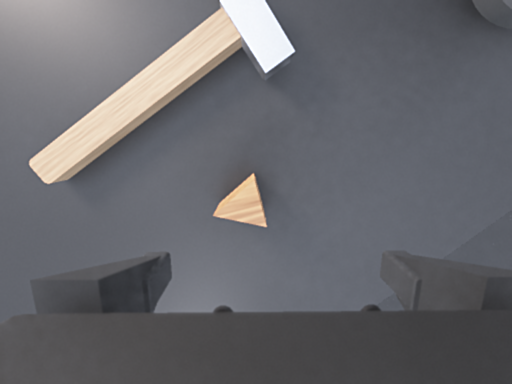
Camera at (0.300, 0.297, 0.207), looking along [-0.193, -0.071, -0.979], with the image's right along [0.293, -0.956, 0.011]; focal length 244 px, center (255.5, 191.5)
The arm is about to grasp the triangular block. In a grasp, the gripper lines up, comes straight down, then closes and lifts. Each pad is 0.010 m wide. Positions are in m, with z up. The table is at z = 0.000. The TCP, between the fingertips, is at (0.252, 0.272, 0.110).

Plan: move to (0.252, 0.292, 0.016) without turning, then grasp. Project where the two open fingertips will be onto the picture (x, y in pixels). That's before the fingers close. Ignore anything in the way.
(185, 200) and (298, 200)

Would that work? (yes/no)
yes

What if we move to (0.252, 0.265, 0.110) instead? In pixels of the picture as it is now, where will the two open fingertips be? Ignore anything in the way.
(187, 269) and (395, 268)

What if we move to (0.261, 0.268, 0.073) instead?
(203, 222) and (360, 221)

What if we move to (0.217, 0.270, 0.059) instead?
(188, 274) and (324, 273)

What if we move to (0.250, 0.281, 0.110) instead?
(150, 265) and (359, 264)

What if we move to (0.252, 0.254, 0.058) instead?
(226, 232) and (365, 231)

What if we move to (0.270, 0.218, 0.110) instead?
(304, 262) and (510, 261)

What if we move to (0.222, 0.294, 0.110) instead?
(109, 311) and (311, 309)

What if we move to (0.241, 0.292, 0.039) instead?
(173, 223) and (299, 222)
